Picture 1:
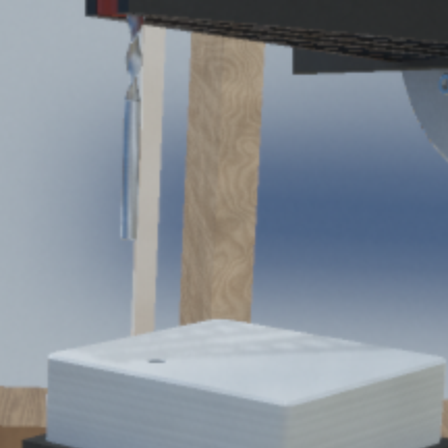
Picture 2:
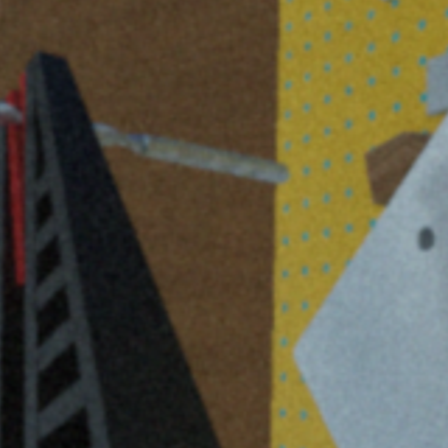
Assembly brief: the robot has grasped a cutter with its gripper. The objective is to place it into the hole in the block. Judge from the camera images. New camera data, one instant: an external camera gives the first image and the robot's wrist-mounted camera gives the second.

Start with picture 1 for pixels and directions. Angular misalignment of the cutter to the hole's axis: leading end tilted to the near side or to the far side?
near side
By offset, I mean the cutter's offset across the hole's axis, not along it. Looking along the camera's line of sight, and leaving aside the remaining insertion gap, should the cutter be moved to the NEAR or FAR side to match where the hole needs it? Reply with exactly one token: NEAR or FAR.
FAR
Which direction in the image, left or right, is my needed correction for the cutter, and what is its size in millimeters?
Right, 6 mm
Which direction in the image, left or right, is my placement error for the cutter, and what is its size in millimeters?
Left, 6 mm
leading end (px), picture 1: (128, 239)
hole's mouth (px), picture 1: (156, 361)
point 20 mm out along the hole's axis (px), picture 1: (160, 260)
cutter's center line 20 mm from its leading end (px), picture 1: (131, 133)
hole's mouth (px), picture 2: (425, 239)
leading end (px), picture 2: (283, 174)
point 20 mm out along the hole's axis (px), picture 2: (317, 220)
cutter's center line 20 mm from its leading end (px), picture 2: (176, 151)
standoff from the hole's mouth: 24 mm
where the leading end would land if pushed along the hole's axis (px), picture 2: (411, 198)
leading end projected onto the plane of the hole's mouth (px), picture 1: (124, 364)
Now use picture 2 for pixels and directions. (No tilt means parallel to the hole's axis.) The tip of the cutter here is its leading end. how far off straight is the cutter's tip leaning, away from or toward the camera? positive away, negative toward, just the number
+7°
